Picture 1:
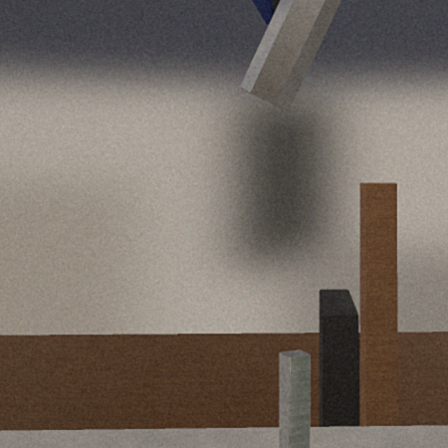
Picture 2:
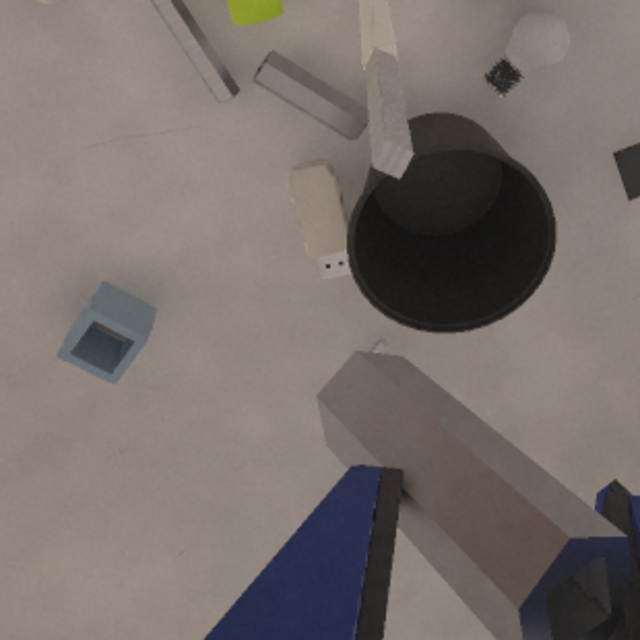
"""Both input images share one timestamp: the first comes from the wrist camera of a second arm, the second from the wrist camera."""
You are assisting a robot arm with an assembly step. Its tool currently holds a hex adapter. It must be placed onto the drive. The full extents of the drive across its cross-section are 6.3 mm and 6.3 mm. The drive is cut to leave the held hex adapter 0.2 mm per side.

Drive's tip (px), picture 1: [294, 353]
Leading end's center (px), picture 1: [264, 99]
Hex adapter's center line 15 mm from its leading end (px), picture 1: [288, 48]
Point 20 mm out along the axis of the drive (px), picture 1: [294, 277]
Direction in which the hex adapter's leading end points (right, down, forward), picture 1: [-0.43, 0.90, 0.09]
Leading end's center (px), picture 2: [364, 399]
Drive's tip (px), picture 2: [392, 159]
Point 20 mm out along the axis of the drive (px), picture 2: [398, 204]
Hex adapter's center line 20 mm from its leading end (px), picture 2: [443, 474]
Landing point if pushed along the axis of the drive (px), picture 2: [357, 180]
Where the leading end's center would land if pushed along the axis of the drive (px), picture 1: [263, 353]
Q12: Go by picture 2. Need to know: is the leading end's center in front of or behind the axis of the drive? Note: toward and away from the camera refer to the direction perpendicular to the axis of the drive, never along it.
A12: Behind
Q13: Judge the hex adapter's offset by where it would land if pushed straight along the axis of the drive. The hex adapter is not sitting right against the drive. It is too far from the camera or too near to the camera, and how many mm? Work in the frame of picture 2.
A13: Too far from the camera, by 3.7 mm.
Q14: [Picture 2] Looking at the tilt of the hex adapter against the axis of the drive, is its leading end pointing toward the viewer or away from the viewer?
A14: Away
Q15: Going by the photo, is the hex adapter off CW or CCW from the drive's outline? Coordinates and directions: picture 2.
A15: It's off 34° CCW.
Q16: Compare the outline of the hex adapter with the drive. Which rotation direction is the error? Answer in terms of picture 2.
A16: Counterclockwise
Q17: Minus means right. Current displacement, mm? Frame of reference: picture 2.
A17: 7.4 mm
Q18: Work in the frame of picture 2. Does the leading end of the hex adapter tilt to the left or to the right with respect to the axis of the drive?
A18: Left
